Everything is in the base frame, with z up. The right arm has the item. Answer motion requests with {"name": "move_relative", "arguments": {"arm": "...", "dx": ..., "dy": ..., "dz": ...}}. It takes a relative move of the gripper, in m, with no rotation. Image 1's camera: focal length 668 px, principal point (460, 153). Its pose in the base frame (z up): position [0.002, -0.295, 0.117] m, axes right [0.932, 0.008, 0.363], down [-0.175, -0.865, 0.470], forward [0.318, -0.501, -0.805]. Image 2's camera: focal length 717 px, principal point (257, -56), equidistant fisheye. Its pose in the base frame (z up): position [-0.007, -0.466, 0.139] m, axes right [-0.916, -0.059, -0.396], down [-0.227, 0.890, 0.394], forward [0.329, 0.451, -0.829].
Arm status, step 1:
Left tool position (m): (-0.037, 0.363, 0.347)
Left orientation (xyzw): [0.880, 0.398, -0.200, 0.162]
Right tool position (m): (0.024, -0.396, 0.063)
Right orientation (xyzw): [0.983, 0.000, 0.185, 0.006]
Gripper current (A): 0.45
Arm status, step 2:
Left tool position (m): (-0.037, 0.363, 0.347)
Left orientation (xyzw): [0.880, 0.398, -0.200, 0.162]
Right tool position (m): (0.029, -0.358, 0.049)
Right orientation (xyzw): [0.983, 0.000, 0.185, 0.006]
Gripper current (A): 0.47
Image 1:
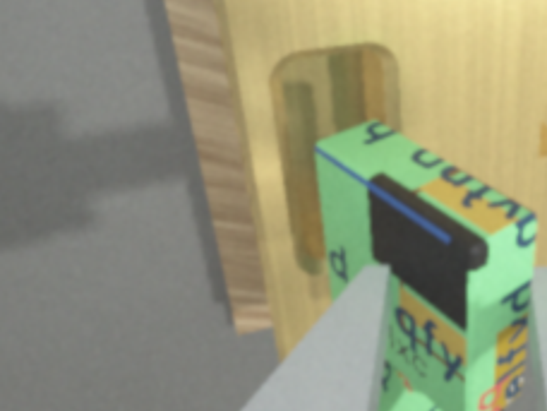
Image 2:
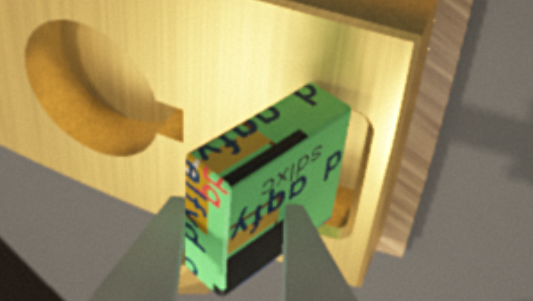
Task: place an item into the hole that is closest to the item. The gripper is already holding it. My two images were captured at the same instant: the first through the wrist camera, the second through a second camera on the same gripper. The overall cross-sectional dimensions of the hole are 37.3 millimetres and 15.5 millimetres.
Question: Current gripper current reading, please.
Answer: 0.47 A
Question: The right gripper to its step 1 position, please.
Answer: {"name": "move_relative", "arguments": {"arm": "right", "dx": -0.005, "dy": -0.038, "dz": 0.014}}
